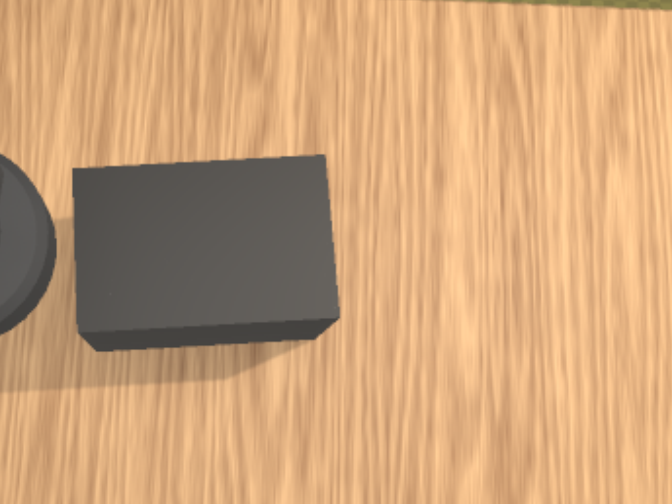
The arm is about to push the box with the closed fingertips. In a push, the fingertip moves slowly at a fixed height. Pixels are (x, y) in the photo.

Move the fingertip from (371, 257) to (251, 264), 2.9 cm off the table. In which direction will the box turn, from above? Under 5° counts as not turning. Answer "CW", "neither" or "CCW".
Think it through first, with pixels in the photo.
In the photo, it goes mostly left.
The center of mass is at (202, 260). Projected to the push's height, it's at (202, 267).
The push's line passes through the center of mass.
Pushing left, through the center of mass, slides it with almost no turn.
Answer: neither
